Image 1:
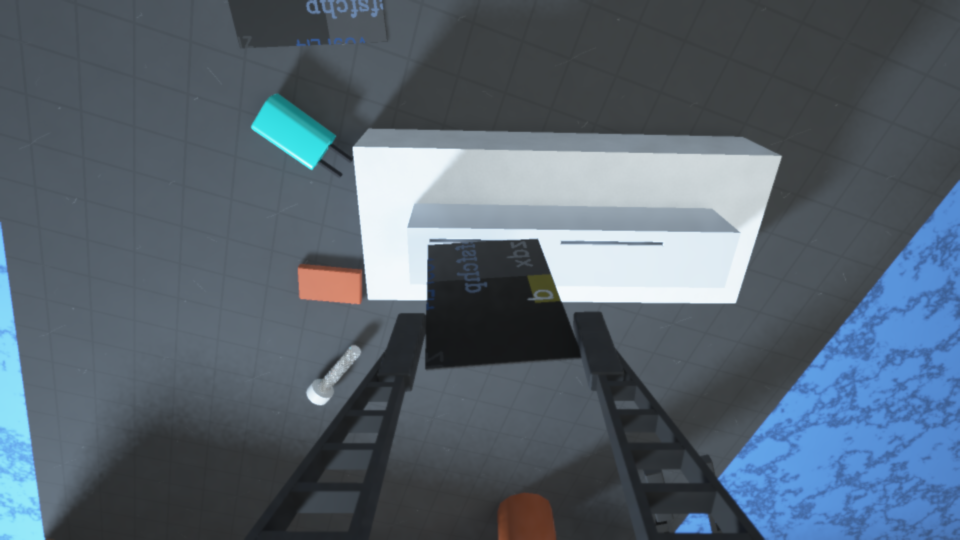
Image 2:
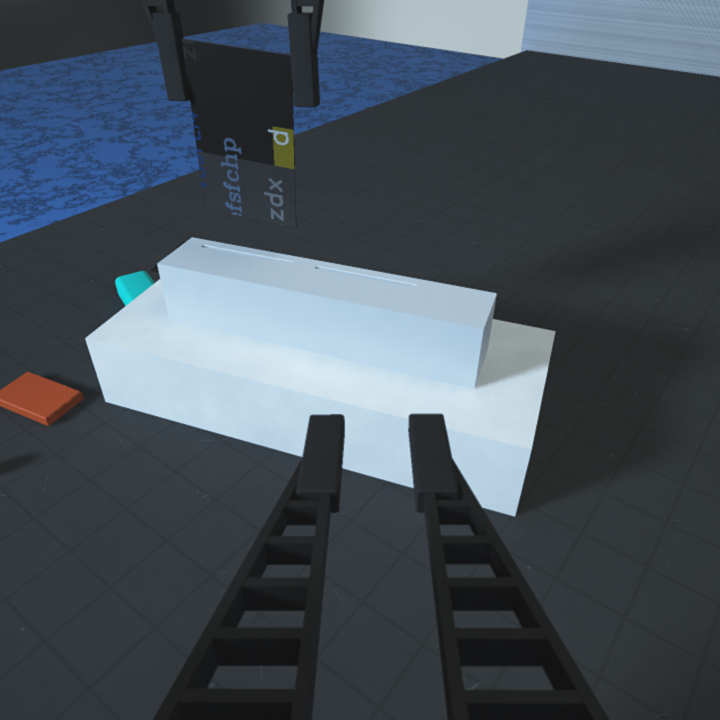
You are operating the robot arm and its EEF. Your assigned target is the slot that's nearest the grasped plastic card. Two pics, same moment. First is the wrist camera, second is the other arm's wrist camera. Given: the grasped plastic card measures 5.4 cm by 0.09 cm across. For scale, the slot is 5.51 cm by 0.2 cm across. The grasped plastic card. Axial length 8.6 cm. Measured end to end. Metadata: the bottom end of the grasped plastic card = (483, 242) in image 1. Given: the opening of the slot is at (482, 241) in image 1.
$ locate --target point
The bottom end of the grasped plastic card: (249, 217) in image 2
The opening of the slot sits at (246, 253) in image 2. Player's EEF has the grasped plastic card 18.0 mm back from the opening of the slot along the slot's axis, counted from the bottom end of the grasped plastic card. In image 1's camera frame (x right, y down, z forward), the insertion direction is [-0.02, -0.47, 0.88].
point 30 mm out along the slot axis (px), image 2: (240, 202)

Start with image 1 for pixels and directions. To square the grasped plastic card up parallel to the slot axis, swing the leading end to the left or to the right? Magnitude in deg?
4° right

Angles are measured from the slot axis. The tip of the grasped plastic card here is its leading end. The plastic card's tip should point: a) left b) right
b
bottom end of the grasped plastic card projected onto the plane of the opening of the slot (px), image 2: (253, 247)
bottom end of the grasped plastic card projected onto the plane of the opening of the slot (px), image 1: (482, 227)

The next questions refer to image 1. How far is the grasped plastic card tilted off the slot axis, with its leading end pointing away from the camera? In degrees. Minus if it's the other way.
-4

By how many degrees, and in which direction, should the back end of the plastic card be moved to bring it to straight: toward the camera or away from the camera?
4°, toward the camera

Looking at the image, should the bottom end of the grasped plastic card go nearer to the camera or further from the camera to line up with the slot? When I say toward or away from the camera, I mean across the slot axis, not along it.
further

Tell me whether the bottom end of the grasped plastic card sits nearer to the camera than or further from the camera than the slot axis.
nearer

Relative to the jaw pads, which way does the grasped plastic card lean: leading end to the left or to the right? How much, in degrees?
6° left
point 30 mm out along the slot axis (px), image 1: (483, 268)

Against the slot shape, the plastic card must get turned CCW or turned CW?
CW

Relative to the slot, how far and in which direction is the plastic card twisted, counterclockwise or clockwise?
It's twisted 3° counterclockwise.

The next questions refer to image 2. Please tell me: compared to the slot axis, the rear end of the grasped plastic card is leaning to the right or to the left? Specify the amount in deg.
1° right
